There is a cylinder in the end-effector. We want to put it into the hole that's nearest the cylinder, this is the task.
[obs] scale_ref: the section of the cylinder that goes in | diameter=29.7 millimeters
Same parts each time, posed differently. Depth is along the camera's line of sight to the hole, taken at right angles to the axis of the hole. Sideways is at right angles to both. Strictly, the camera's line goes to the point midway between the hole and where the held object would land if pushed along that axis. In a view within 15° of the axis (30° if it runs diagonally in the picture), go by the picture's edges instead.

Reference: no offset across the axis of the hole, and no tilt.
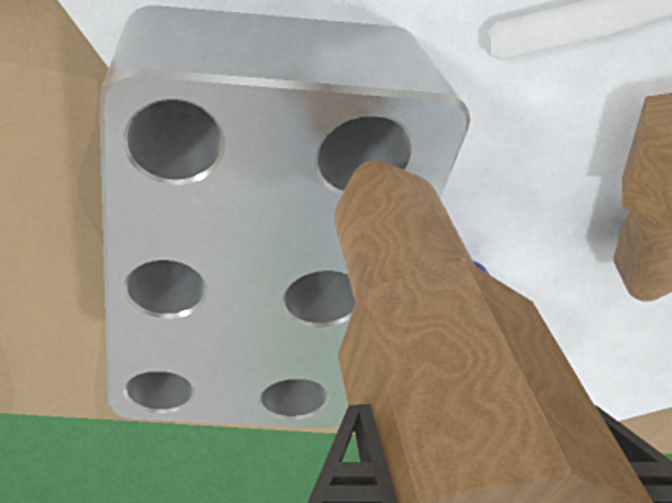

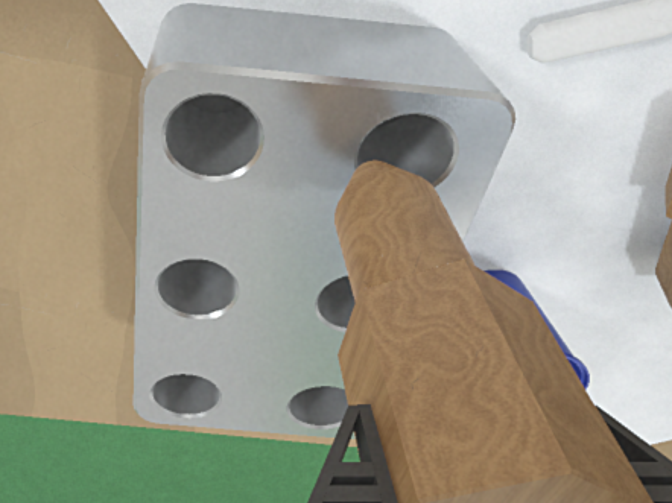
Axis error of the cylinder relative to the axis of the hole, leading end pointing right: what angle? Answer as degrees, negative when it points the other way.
-1
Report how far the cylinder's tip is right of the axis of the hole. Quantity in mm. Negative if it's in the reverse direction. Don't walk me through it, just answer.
-12
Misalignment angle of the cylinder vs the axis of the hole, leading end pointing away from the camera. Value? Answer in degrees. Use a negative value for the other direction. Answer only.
-2
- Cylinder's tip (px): (372, 176)
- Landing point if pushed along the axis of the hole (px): (367, 162)

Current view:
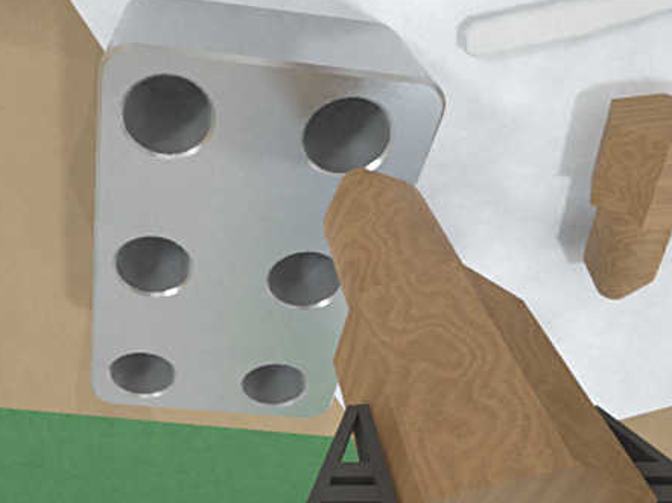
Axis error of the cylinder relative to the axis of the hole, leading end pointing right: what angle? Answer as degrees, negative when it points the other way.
-2
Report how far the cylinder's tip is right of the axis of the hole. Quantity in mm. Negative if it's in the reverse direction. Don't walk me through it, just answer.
-2
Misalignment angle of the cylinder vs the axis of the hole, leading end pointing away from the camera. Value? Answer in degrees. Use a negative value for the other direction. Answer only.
-1
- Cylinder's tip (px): (358, 184)
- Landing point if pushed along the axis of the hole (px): (344, 146)

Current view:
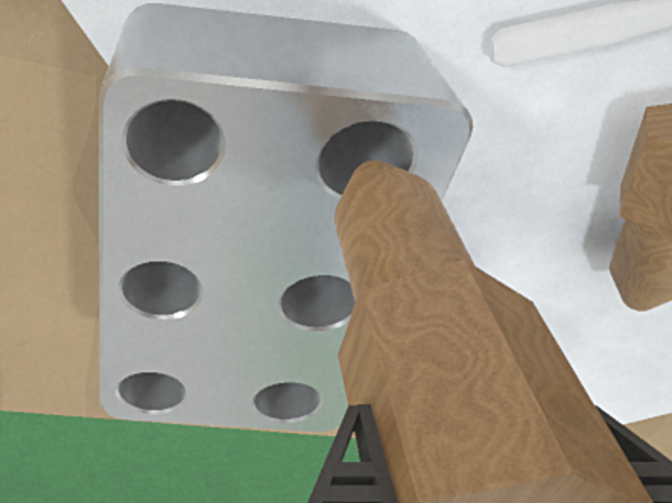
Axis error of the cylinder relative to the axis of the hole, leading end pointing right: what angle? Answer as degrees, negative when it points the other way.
0
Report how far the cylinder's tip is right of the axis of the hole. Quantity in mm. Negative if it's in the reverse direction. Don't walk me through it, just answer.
0
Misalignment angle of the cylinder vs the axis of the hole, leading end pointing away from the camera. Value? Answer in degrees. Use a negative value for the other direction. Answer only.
0
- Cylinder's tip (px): (372, 176)
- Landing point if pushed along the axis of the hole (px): (366, 162)

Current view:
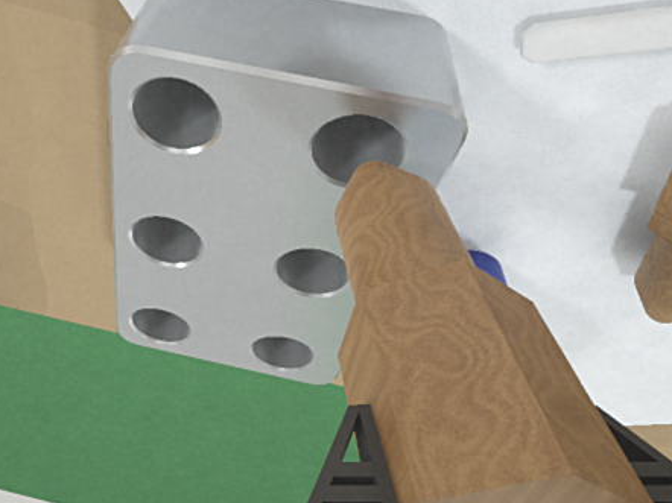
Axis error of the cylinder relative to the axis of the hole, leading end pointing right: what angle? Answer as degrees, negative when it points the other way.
-12
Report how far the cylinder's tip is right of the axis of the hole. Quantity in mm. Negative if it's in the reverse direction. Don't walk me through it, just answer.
4
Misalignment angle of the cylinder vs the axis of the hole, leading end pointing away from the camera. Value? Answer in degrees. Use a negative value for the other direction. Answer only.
6
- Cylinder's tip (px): (372, 176)
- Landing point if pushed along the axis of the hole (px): (371, 150)

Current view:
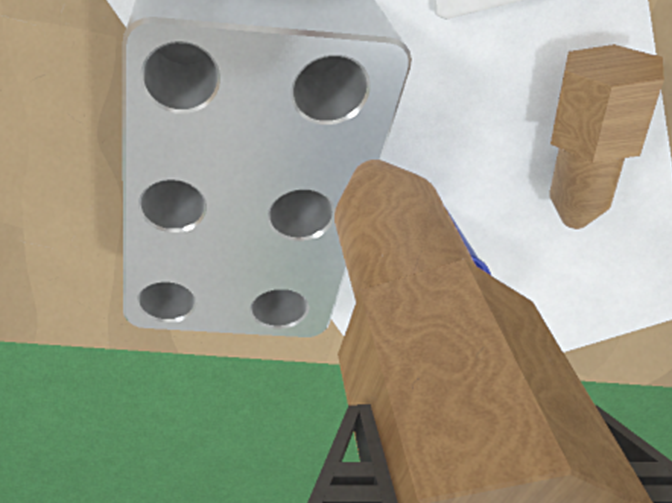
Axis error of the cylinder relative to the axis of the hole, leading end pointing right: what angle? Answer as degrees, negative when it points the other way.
0
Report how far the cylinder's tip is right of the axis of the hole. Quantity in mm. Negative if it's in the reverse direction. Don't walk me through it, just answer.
3
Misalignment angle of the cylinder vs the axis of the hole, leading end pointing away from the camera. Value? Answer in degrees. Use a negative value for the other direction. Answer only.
0
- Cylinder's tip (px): (372, 175)
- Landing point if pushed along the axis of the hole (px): (334, 77)

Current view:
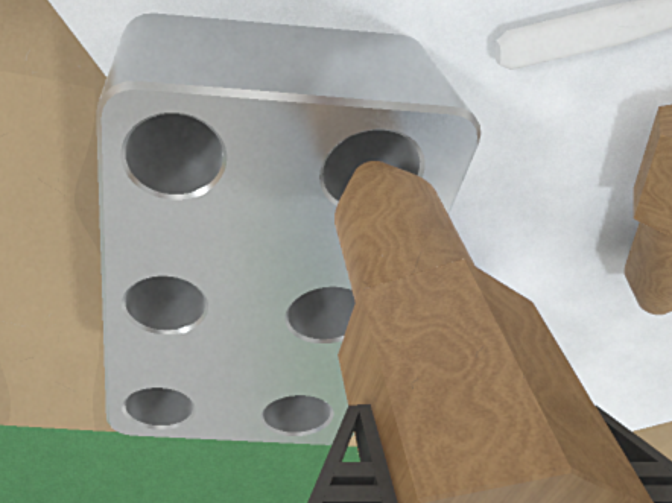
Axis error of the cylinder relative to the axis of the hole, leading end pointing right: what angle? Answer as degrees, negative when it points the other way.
0
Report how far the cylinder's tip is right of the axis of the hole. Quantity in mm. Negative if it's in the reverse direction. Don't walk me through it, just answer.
0
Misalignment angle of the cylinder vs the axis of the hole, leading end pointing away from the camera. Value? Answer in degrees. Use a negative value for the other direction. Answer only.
0
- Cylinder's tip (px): (372, 176)
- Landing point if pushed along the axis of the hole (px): (370, 173)

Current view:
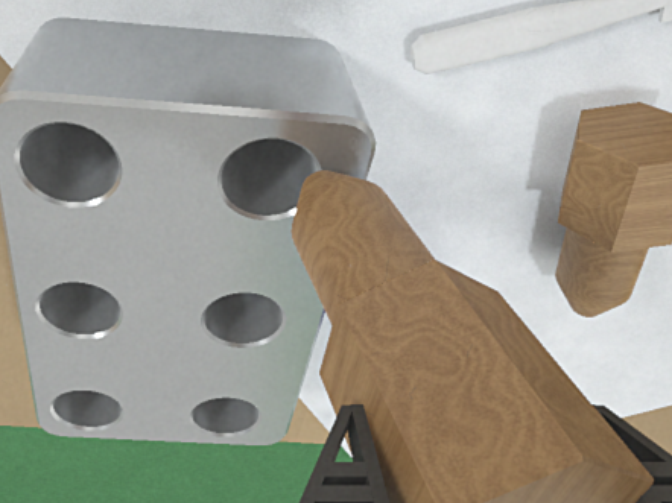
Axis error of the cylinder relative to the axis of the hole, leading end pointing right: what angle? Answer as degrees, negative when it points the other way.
-11
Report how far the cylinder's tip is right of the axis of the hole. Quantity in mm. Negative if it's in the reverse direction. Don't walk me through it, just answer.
15
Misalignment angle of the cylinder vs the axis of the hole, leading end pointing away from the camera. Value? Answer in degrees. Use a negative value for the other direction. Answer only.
1
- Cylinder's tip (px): (320, 186)
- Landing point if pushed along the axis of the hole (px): (319, 183)
